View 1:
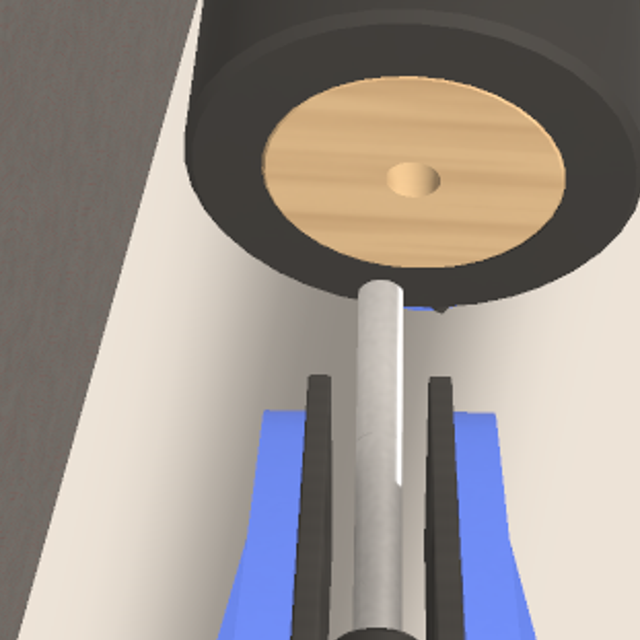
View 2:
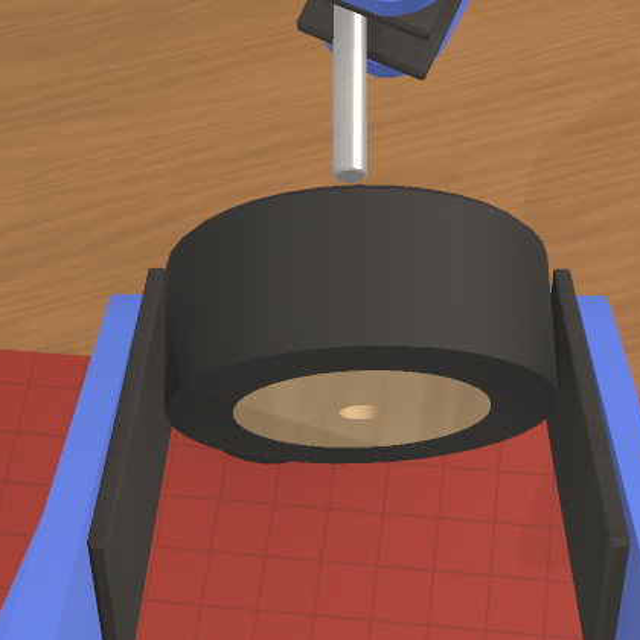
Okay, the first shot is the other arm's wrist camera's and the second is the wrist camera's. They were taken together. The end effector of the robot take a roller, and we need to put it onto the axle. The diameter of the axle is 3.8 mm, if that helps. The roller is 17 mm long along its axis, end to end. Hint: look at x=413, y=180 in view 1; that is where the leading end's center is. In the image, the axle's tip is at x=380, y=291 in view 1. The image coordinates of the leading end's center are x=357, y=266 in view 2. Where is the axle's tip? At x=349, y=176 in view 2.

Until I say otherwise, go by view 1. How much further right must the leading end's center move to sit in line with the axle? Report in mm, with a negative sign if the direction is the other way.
-3
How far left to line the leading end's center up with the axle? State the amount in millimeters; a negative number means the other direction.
+3
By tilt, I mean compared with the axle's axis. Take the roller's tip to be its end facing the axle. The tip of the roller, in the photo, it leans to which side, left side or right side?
left
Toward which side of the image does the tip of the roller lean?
Left
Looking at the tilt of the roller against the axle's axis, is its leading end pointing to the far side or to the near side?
far side
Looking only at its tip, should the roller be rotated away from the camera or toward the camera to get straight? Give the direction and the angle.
Toward the camera, 2°
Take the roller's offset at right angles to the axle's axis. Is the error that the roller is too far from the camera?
No
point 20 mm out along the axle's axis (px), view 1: x=382, y=114
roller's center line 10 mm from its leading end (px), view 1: x=419, y=92
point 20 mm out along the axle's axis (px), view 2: x=349, y=347
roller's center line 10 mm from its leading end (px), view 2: x=360, y=353
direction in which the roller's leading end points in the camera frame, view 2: [-0.04, -0.95, 0.30]
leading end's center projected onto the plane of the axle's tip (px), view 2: x=357, y=166
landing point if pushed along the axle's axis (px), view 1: x=413, y=285
